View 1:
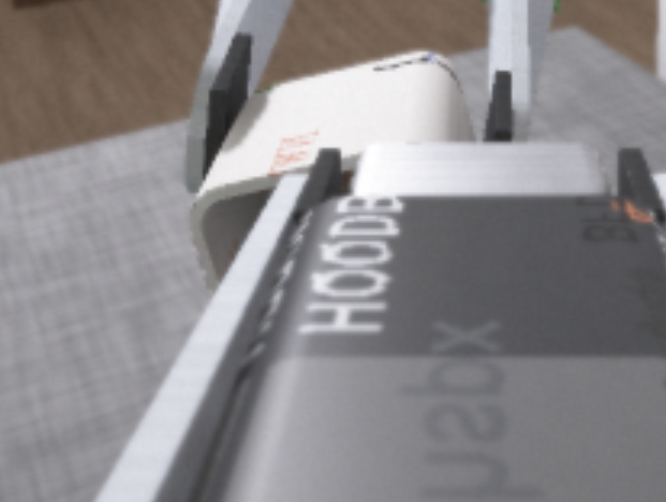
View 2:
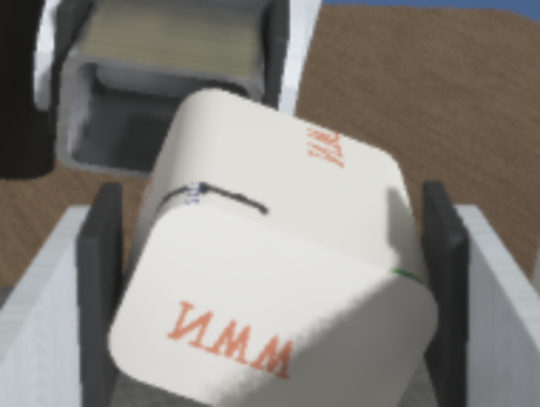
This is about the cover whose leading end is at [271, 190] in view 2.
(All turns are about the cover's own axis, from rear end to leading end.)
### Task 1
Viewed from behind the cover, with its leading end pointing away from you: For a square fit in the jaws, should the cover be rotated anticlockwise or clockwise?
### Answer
Anticlockwise
